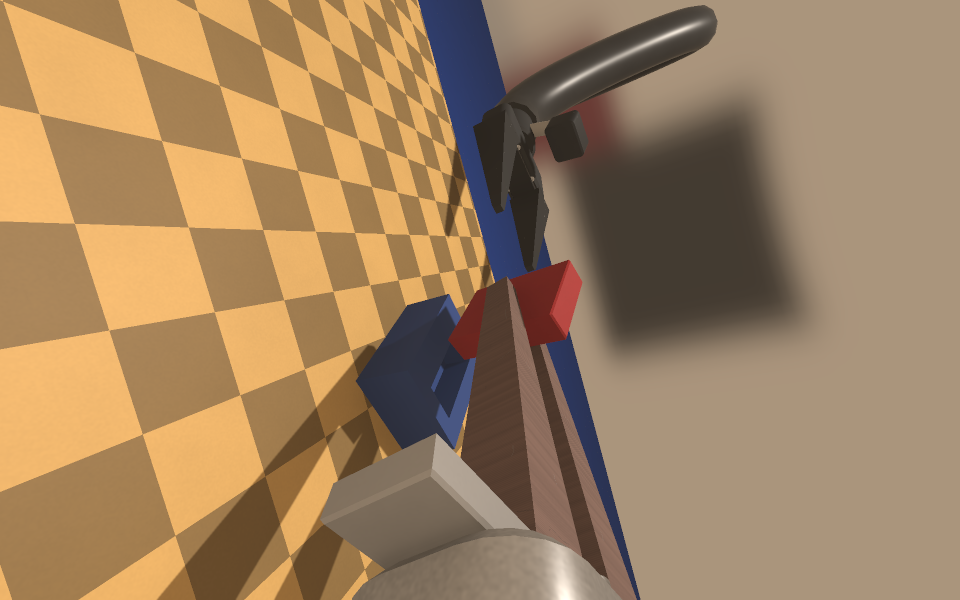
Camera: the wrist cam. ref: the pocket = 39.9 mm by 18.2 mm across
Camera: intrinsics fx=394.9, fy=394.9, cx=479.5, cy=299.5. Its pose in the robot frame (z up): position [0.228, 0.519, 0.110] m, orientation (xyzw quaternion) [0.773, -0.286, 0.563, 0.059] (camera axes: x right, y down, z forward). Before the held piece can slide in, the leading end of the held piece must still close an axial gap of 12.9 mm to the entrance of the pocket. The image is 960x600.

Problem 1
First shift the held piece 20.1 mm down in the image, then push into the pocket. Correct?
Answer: Not yet. Swing the held piece's back end 16.2° away from the camera, pivoting on its leading end. Twist it 4.8° clockwise, as seen from its back end. Then make that move, and push it straight in.

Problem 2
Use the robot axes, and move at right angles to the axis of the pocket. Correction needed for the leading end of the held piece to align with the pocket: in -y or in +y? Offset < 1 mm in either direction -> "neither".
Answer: -y

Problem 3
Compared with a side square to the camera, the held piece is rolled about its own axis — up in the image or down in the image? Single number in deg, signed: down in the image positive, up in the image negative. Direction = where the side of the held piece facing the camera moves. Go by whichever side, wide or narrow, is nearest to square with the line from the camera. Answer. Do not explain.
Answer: 33.2

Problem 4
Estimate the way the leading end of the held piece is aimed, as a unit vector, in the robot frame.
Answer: [0.23, -0.16, -0.96]

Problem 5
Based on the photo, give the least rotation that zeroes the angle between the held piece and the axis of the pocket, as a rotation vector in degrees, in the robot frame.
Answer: [9, 13, 0]

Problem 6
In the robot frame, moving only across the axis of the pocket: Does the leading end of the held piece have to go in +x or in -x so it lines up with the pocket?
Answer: -x

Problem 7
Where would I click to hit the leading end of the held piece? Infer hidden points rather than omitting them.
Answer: (469, 323)

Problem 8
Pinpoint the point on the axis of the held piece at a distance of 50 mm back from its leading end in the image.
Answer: (567, 297)

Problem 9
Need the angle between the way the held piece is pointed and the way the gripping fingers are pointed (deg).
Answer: 65.2°

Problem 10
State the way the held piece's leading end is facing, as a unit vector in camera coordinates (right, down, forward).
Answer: [-0.76, 0.24, 0.60]

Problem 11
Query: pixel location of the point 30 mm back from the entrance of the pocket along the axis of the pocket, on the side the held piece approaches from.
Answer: (513, 360)

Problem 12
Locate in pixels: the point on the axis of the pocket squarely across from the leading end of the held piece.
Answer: (477, 367)

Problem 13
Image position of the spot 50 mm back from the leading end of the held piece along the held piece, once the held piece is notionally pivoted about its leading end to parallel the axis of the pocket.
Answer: (577, 298)

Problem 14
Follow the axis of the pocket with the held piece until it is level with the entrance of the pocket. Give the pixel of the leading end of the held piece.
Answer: (445, 329)
